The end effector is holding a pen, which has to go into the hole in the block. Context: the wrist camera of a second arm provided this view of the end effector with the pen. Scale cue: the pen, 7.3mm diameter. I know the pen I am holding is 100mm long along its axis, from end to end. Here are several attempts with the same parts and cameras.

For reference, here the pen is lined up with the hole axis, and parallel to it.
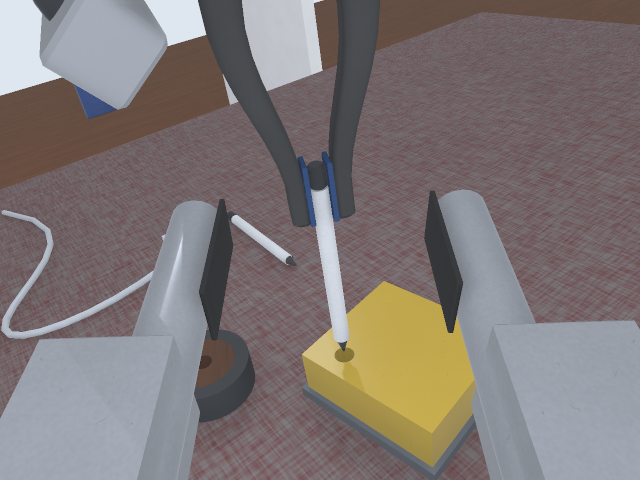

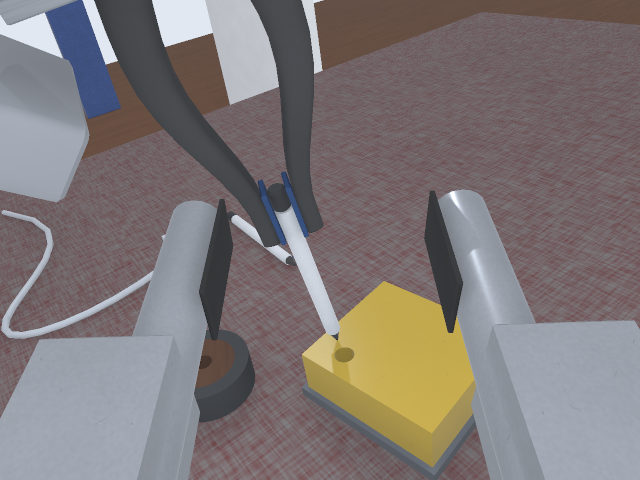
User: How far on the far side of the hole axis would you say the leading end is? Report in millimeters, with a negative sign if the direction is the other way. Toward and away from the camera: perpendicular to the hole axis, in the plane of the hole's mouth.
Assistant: 10.4

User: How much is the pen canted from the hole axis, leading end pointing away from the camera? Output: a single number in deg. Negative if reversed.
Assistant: 9

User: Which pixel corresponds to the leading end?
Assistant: (337, 339)

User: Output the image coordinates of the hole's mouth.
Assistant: (344, 354)

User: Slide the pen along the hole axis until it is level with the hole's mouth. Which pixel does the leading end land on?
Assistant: (337, 340)

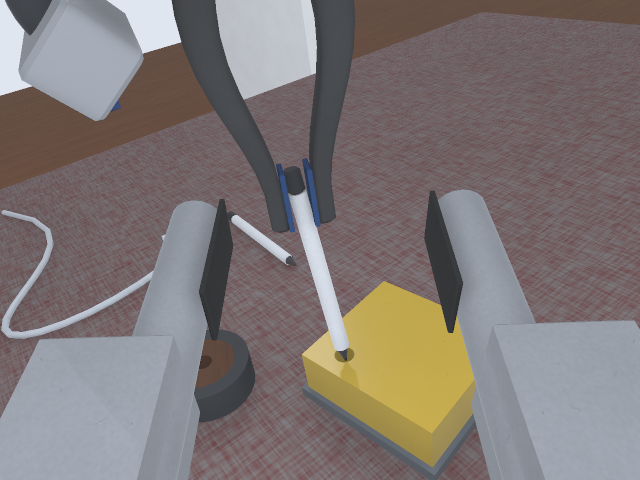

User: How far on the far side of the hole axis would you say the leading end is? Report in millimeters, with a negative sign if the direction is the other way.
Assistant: -4.1

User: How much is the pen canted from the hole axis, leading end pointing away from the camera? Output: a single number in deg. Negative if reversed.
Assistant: -6

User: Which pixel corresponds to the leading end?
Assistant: (345, 360)

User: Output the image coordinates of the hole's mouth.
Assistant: (344, 354)

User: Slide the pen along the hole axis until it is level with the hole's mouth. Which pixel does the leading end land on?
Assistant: (345, 360)

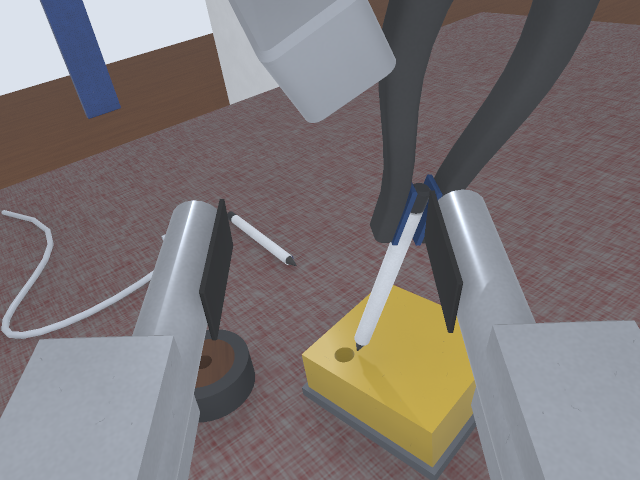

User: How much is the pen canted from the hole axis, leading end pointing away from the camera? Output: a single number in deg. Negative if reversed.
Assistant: 10

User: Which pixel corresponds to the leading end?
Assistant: (357, 350)

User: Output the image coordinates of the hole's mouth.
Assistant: (344, 354)

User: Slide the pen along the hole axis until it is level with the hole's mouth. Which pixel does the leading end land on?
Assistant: (357, 353)

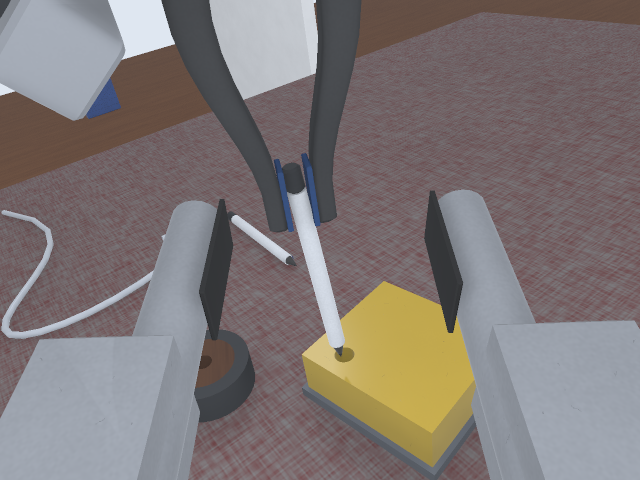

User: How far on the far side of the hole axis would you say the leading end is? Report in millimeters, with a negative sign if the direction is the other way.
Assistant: -7.1

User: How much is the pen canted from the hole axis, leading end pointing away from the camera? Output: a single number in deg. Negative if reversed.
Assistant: 0

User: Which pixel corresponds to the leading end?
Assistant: (340, 355)

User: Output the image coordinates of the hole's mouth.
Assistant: (344, 354)

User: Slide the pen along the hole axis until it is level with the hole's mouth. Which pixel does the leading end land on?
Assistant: (342, 366)

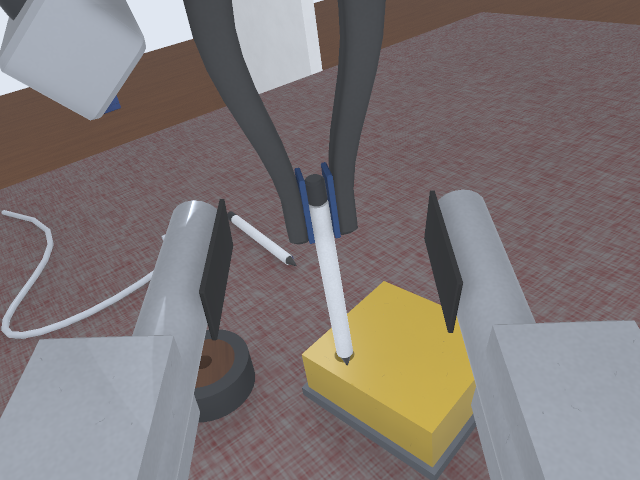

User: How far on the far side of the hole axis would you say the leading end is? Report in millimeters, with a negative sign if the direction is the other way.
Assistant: -12.5

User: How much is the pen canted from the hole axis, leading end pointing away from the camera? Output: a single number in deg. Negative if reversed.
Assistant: 3

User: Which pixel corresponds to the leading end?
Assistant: (347, 364)

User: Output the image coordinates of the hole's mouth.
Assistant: (344, 354)

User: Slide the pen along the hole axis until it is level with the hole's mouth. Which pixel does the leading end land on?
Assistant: (348, 374)

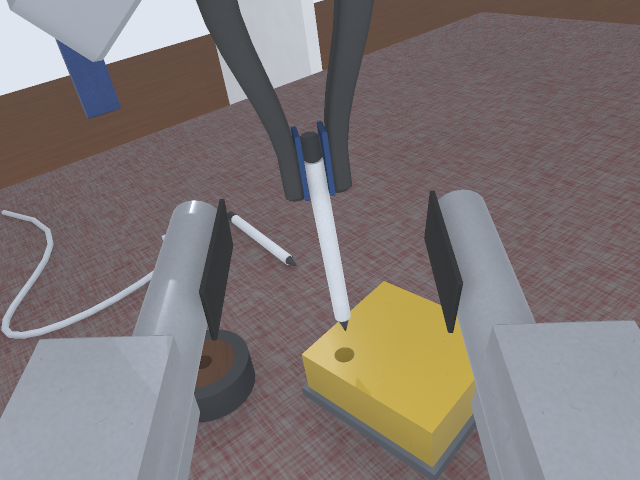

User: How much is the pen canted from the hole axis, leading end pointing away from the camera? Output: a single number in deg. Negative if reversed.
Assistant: 2

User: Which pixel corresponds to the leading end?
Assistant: (345, 330)

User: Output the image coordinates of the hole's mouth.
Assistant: (344, 354)

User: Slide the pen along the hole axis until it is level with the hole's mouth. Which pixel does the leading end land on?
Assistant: (349, 354)

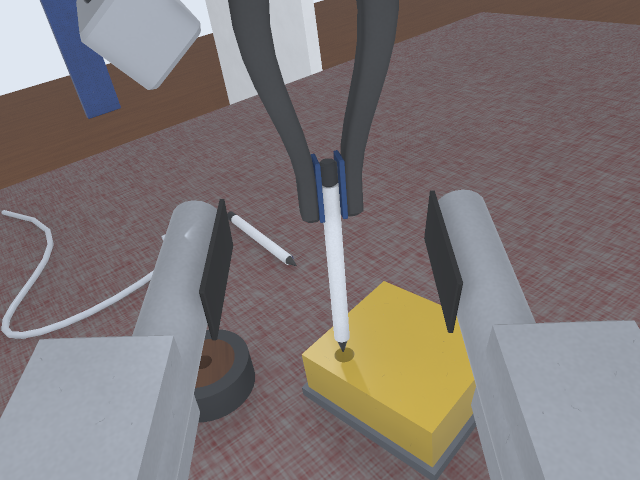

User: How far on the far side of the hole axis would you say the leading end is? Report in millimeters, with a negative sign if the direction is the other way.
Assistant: 2.0

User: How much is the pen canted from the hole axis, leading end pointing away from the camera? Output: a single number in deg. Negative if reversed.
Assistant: -2

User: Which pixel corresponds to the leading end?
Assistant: (343, 351)

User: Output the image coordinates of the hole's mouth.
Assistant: (344, 354)

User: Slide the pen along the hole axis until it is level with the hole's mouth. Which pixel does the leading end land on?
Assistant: (343, 351)
